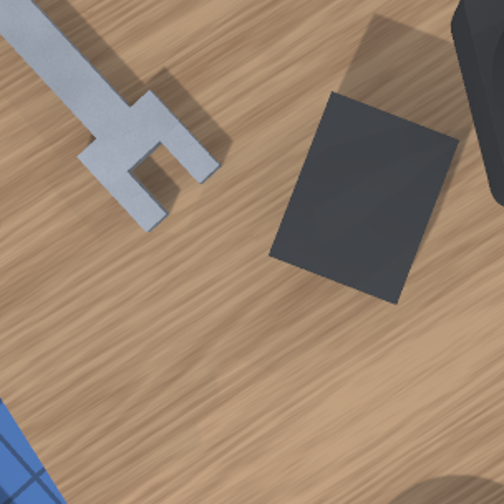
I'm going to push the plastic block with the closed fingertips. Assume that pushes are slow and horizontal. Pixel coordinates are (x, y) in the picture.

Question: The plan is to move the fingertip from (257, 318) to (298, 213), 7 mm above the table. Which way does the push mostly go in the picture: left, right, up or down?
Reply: up

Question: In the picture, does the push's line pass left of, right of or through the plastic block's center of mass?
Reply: Left of it

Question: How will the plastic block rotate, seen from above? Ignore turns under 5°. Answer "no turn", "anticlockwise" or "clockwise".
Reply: clockwise
